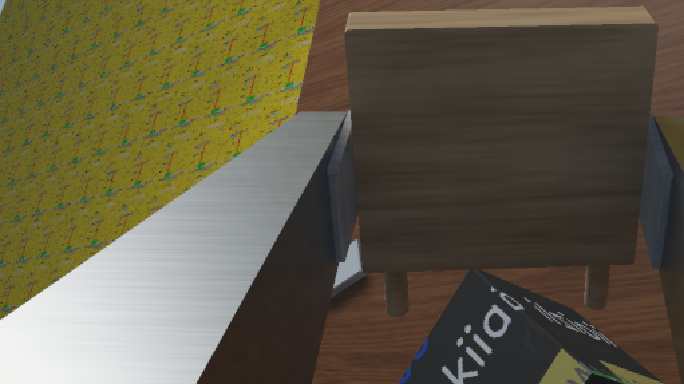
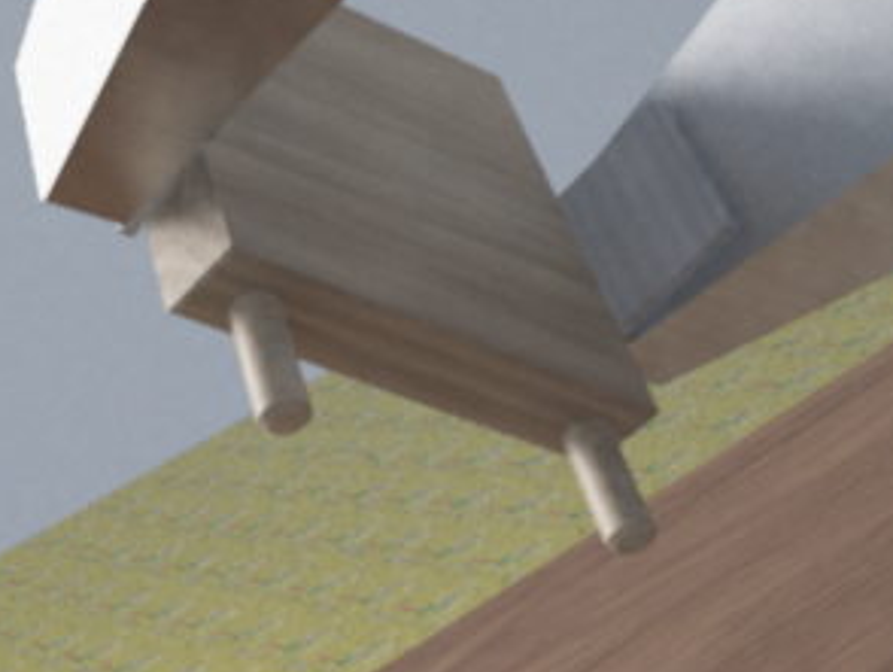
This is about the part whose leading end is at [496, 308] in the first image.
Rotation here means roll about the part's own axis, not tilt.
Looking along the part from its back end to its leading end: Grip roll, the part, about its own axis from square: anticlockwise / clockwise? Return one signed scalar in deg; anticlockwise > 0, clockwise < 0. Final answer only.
5
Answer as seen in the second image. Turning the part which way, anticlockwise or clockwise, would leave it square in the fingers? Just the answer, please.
anticlockwise
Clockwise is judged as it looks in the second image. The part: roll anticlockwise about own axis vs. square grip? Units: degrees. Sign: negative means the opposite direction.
-5
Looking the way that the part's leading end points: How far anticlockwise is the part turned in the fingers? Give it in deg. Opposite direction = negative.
5
